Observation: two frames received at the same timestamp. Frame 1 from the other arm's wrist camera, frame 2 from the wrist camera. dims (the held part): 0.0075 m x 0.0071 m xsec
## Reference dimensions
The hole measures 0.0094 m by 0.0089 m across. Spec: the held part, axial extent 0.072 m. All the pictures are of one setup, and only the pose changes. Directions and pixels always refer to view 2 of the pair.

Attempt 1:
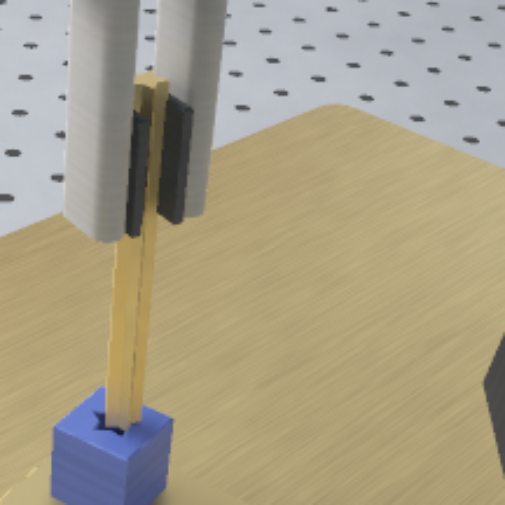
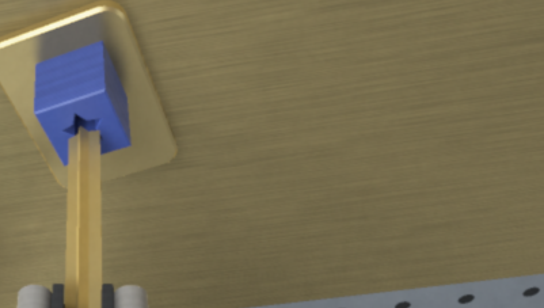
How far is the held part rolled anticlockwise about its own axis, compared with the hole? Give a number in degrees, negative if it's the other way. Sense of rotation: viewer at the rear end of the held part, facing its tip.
-2

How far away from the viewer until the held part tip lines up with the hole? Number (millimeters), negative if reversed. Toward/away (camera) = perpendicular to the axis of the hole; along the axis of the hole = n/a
-1.4

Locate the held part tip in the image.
(86, 138)

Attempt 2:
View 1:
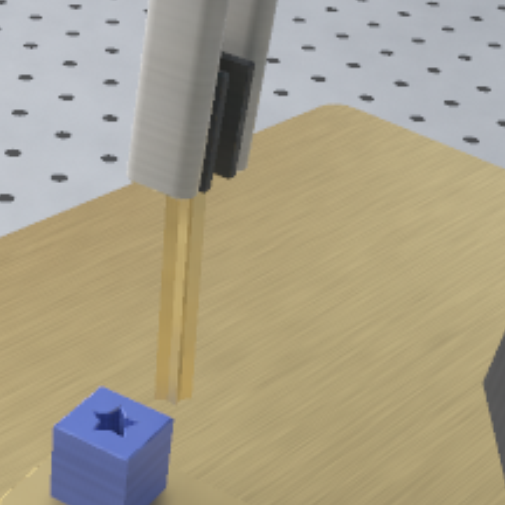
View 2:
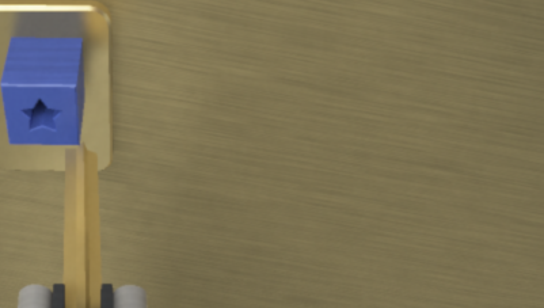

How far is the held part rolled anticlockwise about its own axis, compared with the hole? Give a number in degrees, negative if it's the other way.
-12

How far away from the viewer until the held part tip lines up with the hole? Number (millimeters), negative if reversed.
-5.9

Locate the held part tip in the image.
(80, 155)
